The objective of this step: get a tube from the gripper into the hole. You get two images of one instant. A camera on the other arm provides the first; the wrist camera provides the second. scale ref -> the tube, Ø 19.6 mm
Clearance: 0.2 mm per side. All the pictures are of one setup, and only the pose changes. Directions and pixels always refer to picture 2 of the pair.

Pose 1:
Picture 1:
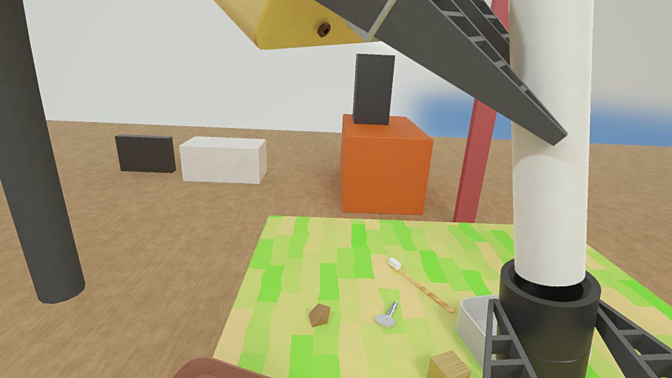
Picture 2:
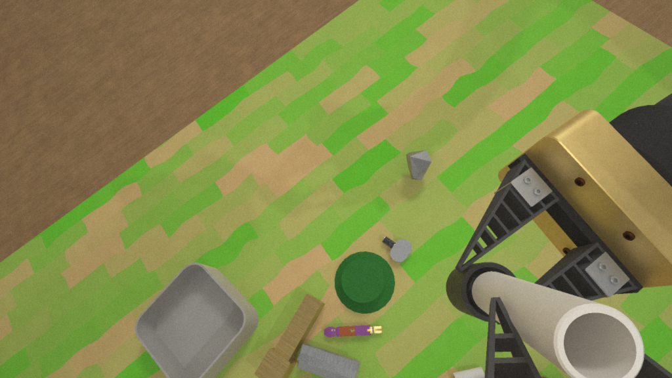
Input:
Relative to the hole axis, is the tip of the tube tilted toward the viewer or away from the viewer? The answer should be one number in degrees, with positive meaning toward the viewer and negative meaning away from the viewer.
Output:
-3

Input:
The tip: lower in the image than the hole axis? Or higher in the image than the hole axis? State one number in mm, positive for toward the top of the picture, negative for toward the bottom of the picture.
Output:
0

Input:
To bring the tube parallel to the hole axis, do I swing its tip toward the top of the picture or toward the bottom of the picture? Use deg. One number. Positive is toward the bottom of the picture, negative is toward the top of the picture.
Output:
6

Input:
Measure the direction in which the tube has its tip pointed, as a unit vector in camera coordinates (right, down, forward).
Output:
[0.15, 0.14, 0.98]

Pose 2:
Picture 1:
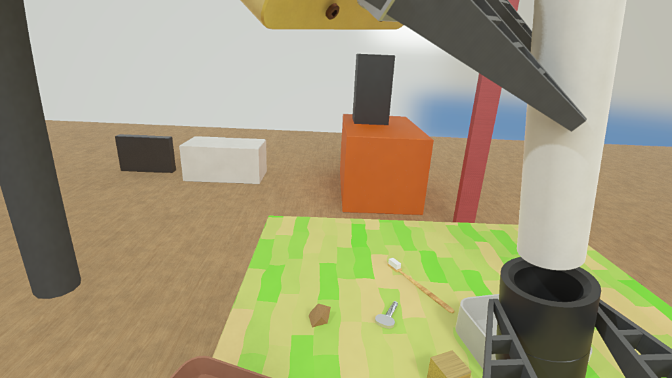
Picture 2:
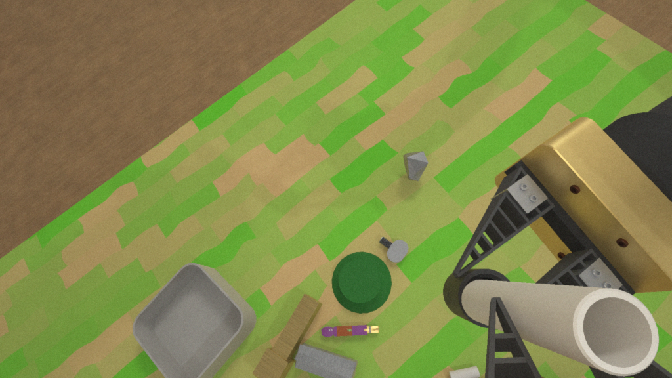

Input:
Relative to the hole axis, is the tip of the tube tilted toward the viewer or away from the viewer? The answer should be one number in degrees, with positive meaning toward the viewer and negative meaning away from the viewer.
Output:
2

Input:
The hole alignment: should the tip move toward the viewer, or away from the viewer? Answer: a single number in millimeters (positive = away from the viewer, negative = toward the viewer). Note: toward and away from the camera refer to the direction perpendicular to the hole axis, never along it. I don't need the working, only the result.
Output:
4

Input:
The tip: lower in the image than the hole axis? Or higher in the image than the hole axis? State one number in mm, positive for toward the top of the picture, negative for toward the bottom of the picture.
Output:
-2

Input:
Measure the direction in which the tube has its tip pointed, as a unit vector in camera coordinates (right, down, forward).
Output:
[0.04, 0.22, 0.97]

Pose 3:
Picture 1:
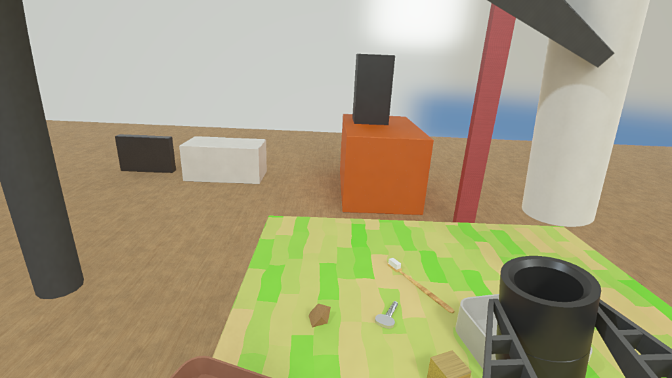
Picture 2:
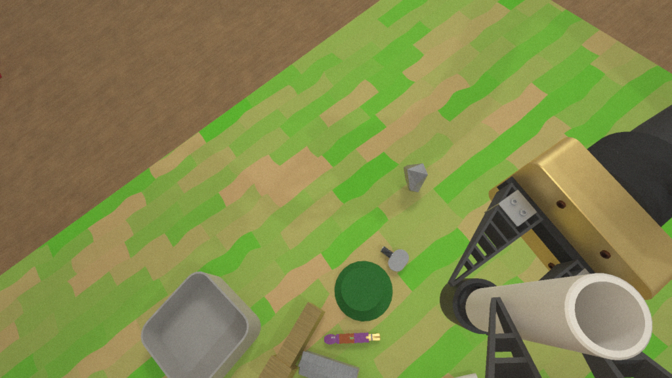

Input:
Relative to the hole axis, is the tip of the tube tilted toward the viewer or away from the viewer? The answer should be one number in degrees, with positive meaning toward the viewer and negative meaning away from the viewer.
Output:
0

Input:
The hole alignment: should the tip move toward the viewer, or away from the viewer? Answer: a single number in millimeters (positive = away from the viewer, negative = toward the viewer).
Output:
3

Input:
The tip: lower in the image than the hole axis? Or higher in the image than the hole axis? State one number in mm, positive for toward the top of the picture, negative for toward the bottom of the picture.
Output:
-1

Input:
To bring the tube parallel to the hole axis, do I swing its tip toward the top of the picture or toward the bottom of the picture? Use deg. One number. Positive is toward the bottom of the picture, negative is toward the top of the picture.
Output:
-4

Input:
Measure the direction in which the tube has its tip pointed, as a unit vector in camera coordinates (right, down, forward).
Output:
[0.07, 0.31, 0.95]

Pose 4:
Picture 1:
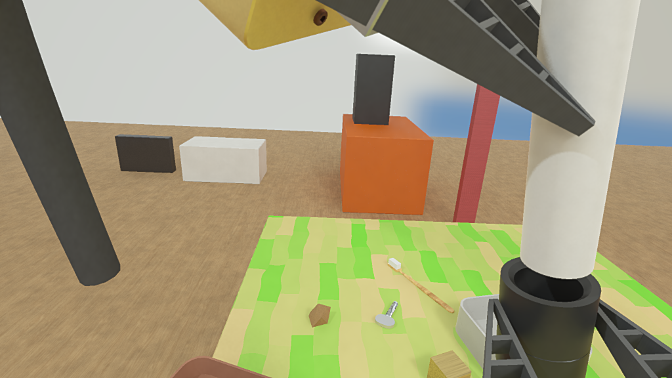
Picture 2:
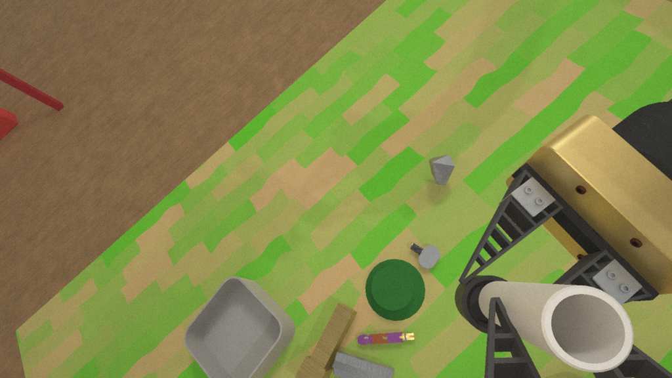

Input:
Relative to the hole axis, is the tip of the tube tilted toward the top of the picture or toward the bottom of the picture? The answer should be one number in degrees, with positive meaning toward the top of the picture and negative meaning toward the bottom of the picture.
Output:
0

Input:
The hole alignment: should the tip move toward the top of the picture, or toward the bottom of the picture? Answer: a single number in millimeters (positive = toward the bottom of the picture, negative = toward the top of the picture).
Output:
2

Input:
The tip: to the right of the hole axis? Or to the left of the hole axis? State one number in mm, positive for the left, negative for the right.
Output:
-2

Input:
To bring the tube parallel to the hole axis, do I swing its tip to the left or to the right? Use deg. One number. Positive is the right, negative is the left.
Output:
1

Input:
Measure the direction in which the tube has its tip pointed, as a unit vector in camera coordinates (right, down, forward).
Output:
[0.20, 0.23, 0.95]

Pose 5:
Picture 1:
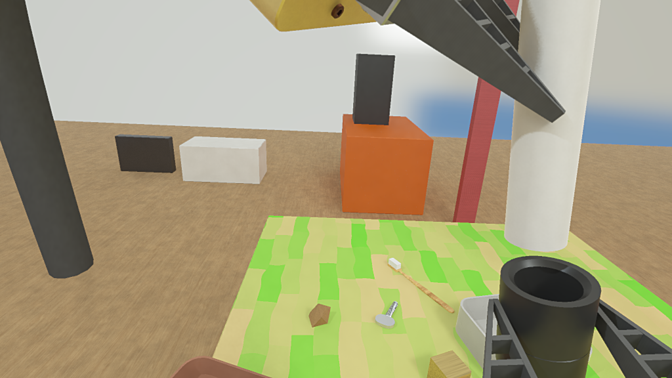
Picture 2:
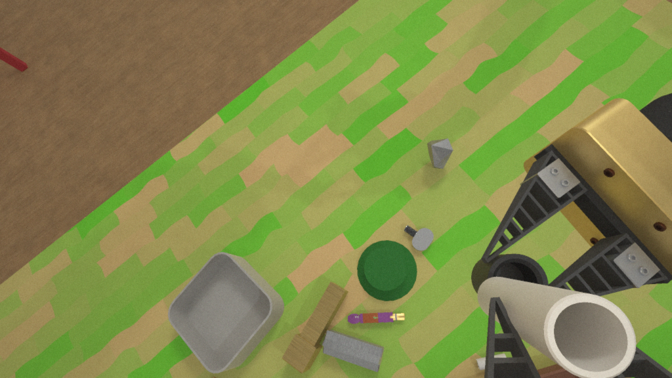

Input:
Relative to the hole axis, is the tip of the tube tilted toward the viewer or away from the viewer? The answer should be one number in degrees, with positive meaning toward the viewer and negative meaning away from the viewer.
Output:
-3

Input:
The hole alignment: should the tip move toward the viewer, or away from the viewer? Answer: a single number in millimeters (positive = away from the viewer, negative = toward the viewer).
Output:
10

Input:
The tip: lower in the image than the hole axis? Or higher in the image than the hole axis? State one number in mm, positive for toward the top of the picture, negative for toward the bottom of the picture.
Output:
-9

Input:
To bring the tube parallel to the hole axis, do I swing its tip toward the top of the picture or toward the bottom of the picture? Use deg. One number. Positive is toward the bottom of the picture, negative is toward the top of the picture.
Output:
1

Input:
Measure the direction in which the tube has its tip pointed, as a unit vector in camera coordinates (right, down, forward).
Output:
[0.20, 0.19, 0.96]
